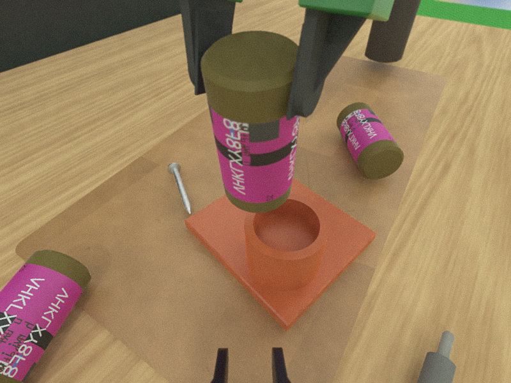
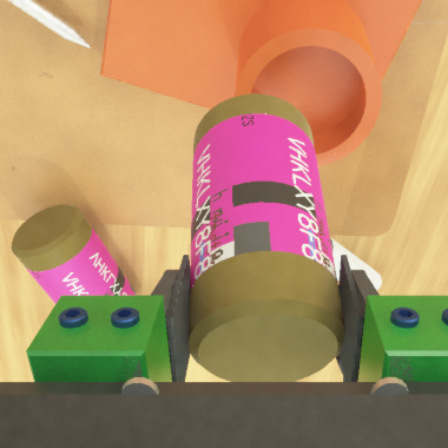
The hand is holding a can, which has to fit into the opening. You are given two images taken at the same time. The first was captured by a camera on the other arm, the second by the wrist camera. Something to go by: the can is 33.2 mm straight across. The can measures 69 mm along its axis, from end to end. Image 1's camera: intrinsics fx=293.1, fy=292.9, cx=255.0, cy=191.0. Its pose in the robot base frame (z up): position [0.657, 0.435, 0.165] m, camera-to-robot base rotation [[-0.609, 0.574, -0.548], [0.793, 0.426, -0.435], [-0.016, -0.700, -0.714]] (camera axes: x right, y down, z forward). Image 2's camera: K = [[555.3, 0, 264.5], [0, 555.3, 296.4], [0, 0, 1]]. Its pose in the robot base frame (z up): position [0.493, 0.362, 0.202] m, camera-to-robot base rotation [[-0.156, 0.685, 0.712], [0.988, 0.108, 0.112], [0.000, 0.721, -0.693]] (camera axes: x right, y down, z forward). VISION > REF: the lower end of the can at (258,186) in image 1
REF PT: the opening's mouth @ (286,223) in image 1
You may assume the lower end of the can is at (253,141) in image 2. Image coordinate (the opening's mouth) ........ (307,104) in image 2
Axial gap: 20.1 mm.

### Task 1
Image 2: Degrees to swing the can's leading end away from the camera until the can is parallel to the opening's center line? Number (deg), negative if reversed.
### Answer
8
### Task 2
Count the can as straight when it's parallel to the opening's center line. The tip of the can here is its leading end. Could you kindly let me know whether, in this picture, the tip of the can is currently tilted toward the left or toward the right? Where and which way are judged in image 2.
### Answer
The tip is tilted toward the left.
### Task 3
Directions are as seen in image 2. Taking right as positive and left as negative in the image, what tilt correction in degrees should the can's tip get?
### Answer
3°
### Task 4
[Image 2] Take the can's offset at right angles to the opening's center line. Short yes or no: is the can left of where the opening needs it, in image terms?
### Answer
Yes
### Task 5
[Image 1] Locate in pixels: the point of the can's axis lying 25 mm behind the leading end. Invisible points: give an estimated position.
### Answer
(256,151)
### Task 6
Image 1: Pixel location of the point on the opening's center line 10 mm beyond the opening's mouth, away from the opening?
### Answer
(287,210)
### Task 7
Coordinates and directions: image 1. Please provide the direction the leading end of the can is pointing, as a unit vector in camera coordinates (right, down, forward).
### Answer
[0.03, 0.59, 0.81]
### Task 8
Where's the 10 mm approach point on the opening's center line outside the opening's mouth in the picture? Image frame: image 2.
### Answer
(309,121)
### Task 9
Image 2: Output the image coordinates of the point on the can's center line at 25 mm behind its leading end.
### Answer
(257,204)
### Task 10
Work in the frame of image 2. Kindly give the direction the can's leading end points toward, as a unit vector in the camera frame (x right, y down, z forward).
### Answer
[-0.06, -0.81, 0.59]
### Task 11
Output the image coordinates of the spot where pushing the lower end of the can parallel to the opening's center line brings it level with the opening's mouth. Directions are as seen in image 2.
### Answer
(254,107)
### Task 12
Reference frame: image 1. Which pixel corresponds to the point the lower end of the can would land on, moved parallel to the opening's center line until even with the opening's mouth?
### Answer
(258,212)
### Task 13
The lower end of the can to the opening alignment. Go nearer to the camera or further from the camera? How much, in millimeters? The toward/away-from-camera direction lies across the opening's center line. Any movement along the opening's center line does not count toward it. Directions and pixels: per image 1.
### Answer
6.2 mm nearer
